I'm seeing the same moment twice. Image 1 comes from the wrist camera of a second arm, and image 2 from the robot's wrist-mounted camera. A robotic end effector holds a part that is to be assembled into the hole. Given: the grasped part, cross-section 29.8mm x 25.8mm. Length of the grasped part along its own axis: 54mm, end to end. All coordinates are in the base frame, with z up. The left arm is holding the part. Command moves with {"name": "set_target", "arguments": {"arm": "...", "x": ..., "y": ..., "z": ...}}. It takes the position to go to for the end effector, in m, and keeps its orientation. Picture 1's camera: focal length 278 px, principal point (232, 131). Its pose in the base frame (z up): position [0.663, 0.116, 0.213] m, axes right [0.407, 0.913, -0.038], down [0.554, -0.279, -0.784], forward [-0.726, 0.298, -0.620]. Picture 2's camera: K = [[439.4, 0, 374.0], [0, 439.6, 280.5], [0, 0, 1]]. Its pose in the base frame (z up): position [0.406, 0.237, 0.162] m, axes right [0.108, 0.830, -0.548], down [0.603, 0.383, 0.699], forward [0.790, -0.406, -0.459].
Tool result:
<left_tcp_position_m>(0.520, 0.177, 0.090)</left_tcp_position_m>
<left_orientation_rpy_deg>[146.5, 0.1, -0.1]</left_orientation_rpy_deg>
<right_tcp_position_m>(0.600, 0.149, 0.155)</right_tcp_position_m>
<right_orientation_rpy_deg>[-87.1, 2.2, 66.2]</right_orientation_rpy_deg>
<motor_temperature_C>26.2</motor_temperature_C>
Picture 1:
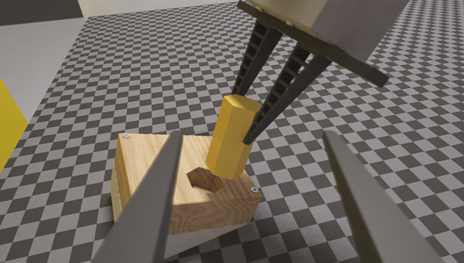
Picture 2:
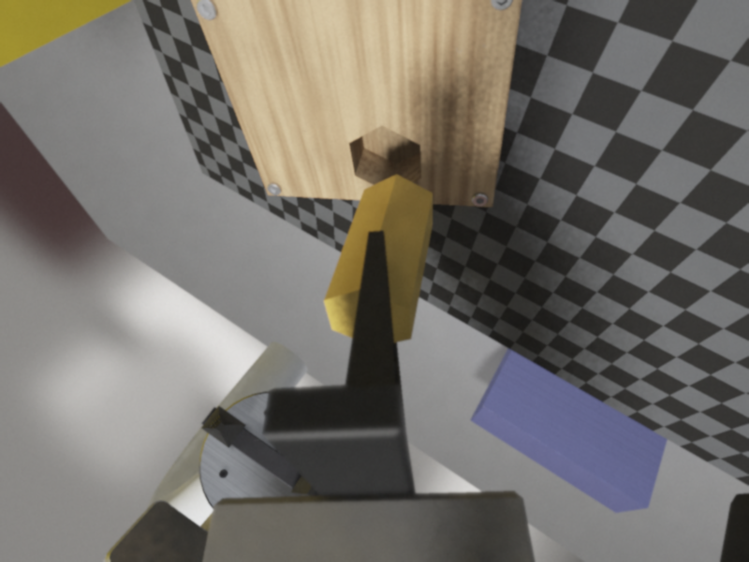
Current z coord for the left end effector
0.090 m
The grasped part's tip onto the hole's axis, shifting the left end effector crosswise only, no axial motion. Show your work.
Now at (0.520, 0.177, 0.090)
Move by (-0.007, -0.007, 0.003)
x: 0.520 - 0.007 = 0.513
y: 0.177 - 0.007 = 0.170
z: 0.090 + 0.003 = 0.093
So: {"name": "set_target", "arguments": {"arm": "left", "x": 0.513, "y": 0.170, "z": 0.093}}
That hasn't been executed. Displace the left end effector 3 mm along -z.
{"name": "set_target", "arguments": {"arm": "left", "x": 0.520, "y": 0.177, "z": 0.087}}
